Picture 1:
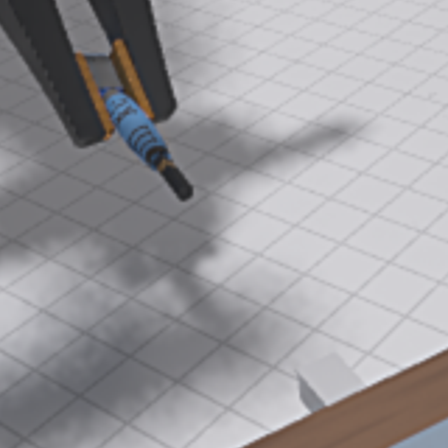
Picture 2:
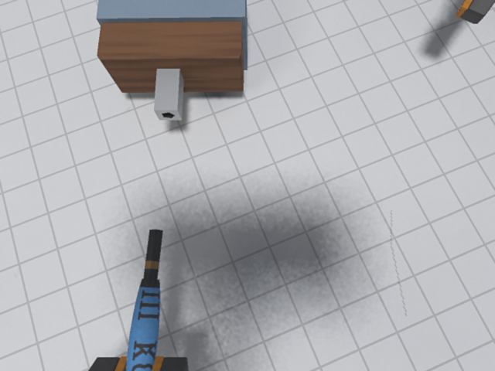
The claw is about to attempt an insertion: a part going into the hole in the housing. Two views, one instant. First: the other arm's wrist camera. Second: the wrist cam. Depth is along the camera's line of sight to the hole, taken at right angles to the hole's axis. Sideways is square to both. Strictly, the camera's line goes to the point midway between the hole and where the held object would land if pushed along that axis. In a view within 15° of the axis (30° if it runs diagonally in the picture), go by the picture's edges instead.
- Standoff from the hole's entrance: 41 mm
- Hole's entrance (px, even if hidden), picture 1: (317, 376)
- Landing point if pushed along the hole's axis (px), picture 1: (292, 310)
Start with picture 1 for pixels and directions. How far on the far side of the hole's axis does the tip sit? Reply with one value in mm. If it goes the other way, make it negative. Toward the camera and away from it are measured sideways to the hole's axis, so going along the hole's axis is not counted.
-16
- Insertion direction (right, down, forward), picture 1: [0.53, 0.59, -0.61]
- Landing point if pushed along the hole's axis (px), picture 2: (166, 90)
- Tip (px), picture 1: (185, 193)
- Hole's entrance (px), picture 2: (168, 115)
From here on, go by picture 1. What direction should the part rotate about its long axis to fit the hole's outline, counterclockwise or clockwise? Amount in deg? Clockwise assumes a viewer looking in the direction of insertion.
Can't tell exactly from this view: probably between 31 degrees clockwise and 16 degrees counterclockwise. I'd look again from closer, or from another side.
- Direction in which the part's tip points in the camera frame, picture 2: [0.04, -0.95, 0.30]
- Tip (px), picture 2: (156, 230)
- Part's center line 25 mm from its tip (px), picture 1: (139, 133)
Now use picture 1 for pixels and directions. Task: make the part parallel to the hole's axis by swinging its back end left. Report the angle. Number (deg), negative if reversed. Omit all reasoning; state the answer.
3
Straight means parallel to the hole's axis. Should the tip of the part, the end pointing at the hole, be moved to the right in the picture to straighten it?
Yes
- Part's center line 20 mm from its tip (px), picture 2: (147, 310)
